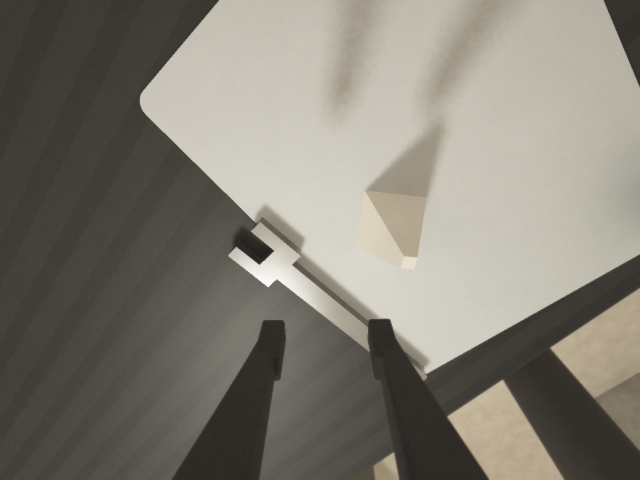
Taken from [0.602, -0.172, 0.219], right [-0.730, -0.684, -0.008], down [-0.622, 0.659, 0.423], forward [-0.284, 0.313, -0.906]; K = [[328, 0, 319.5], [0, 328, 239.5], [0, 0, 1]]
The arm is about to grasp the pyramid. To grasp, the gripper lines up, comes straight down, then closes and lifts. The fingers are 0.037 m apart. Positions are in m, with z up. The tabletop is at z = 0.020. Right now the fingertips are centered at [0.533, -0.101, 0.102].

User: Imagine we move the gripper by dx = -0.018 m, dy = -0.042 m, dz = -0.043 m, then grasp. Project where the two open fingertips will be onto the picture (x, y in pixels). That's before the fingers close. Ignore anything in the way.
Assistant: [369, 252] and [437, 250]

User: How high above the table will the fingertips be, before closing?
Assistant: 0.040 m

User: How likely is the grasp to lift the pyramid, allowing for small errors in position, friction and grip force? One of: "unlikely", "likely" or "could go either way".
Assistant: likely

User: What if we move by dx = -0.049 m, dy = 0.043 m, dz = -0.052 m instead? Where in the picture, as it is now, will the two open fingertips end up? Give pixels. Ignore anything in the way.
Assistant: [307, 353] and [361, 353]

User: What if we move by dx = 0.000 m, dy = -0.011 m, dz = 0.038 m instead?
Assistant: [295, 388] and [406, 387]

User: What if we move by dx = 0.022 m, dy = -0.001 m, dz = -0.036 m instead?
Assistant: [261, 260] and [331, 259]

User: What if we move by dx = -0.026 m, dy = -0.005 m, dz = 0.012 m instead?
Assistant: [334, 375] and [420, 374]

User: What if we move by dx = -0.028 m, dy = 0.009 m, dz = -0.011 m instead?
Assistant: [317, 355] and [390, 355]

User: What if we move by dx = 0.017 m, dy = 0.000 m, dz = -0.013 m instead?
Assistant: [259, 292] and [338, 291]

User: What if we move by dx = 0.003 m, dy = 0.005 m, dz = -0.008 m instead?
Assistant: [274, 321] and [353, 320]

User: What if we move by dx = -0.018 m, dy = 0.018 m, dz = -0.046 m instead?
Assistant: [295, 313] and [356, 312]
